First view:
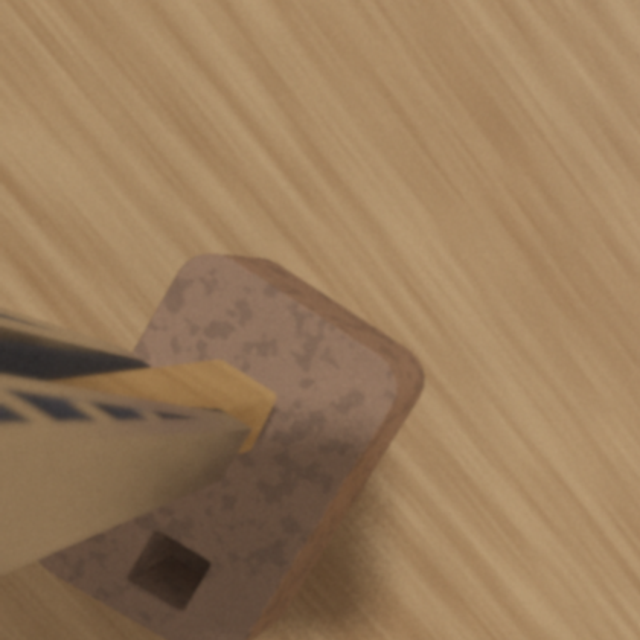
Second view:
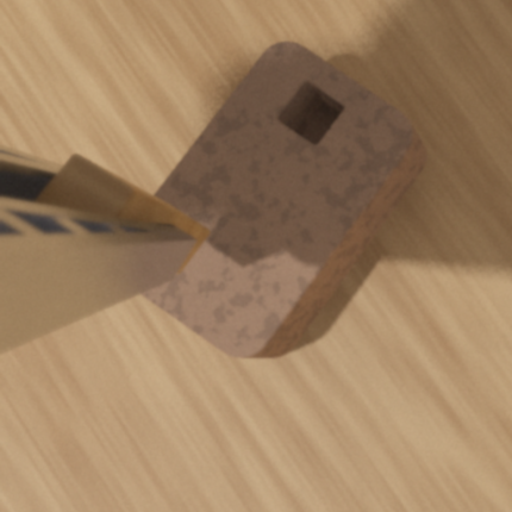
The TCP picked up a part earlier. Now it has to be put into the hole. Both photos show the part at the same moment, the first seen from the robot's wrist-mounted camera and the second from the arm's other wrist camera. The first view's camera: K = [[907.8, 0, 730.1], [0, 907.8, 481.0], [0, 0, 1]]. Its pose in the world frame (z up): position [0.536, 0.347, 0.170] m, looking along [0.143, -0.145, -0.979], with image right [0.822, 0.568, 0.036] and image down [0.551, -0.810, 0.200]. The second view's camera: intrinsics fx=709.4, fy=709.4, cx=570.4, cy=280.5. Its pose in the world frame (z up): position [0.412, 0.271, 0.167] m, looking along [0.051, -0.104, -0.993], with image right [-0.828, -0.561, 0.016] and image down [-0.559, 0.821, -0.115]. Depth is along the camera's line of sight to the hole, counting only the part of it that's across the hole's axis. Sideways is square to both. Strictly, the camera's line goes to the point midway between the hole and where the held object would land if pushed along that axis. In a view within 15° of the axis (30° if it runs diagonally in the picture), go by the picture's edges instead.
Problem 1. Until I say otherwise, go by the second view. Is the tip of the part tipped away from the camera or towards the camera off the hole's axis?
away

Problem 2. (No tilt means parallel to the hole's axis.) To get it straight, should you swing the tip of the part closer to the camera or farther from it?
closer

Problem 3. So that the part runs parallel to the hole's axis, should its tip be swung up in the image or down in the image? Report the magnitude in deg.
up, 4 deg

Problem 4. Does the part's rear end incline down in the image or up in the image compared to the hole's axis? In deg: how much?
up, 4 deg

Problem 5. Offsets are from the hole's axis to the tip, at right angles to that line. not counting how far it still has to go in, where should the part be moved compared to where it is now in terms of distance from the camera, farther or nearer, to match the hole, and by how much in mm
nearer, 2 mm

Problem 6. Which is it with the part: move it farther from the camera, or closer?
Move it closer to the camera, 2 mm.

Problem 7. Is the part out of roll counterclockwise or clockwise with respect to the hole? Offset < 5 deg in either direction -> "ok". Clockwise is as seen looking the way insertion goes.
ok

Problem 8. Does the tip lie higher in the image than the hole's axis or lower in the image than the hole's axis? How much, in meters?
lower, 0.037 m
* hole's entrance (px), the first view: (167, 571)
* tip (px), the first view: (233, 405)
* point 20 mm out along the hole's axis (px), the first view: (92, 611)
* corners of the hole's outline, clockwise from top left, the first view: (154, 529), (211, 563), (181, 613), (124, 579)
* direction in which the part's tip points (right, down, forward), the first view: [0.08, -0.21, 0.97]
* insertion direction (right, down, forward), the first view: [-0.04, -0.20, 0.98]
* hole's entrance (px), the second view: (310, 112)
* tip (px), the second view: (171, 238)
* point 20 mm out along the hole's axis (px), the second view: (273, 75)
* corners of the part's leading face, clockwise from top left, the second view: (165, 201), (212, 231), (178, 275), (130, 246)
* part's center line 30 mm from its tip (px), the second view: (89, 201)
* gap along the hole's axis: 0.014 m
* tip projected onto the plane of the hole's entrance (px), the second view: (206, 249)
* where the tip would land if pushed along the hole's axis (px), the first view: (274, 395)

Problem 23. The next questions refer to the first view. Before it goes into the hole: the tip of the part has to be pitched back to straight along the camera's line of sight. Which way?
Away from the lens

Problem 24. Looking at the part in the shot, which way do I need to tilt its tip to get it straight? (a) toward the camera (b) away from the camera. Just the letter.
b

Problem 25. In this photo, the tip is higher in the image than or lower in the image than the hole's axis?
higher

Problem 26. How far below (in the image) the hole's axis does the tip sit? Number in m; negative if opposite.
-0.021
